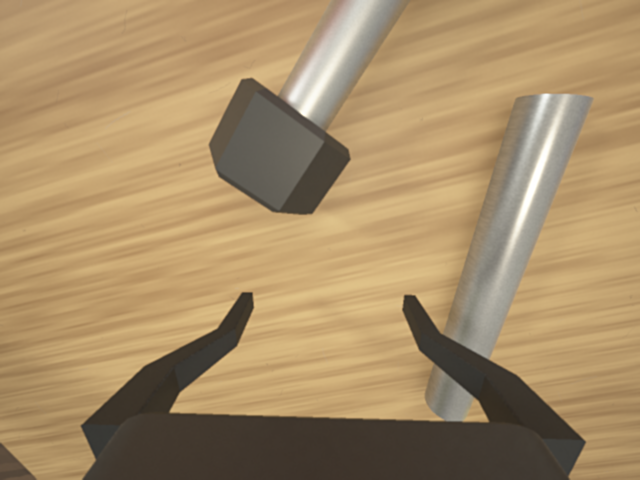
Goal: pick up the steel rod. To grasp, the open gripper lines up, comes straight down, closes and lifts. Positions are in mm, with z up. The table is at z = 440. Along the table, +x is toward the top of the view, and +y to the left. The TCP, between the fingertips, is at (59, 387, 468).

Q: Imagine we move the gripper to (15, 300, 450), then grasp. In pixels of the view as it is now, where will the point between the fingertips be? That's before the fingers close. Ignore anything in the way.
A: (465, 347)

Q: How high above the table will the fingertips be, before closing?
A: 10 mm

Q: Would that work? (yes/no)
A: no
